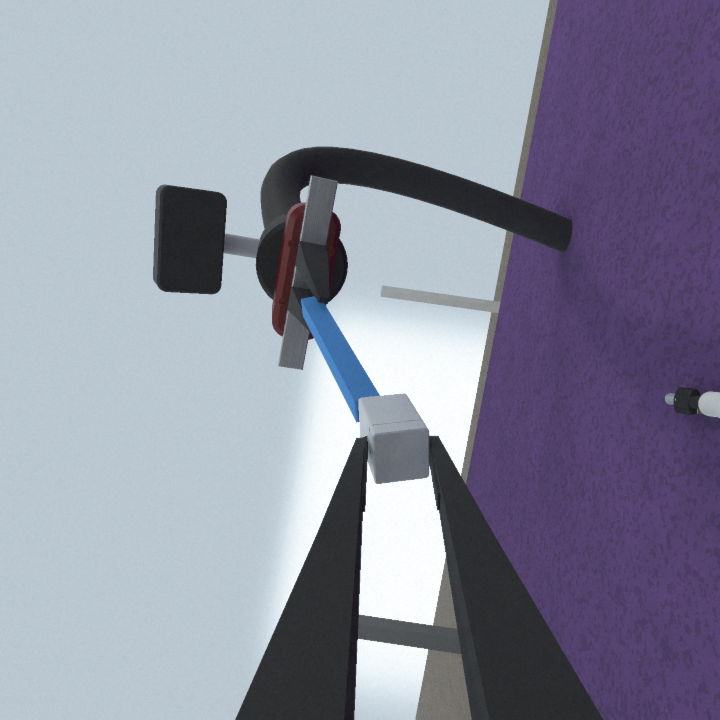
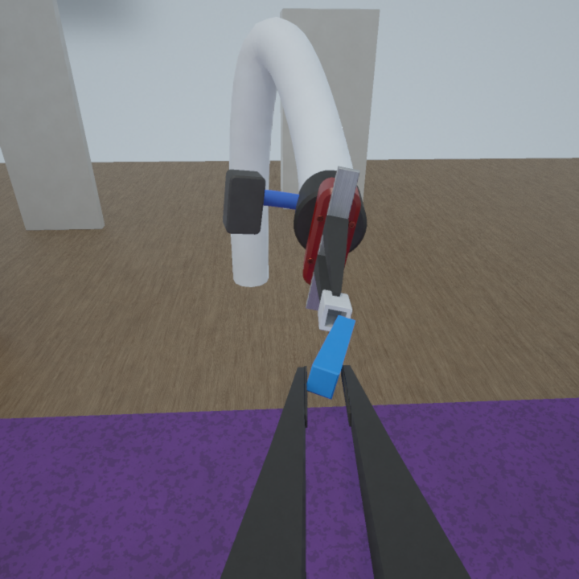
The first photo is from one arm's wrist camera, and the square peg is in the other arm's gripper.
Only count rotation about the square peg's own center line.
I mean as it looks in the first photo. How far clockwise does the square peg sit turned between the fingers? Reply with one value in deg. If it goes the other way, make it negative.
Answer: -19.3

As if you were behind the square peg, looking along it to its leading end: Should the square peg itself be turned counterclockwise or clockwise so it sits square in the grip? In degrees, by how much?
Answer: counterclockwise, 19.3°

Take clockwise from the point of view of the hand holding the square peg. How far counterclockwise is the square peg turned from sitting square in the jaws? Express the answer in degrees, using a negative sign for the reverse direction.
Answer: -19.3
